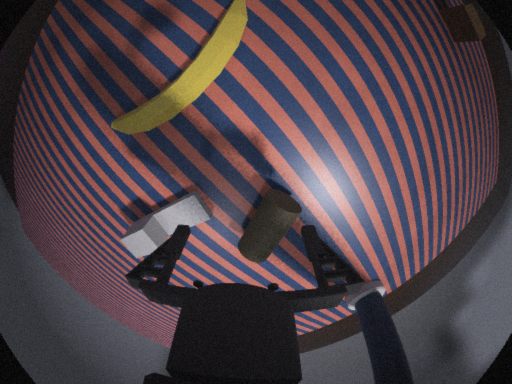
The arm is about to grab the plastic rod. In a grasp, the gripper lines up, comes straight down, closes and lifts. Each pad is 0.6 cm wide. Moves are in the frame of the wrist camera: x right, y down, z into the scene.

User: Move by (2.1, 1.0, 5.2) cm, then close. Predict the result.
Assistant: It's held firmly, and lifts cleanly.

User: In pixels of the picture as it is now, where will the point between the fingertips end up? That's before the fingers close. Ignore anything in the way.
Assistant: (267, 229)

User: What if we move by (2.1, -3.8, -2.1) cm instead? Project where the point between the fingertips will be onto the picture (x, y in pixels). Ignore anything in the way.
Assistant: (274, 180)

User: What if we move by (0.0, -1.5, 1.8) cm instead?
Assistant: (246, 209)
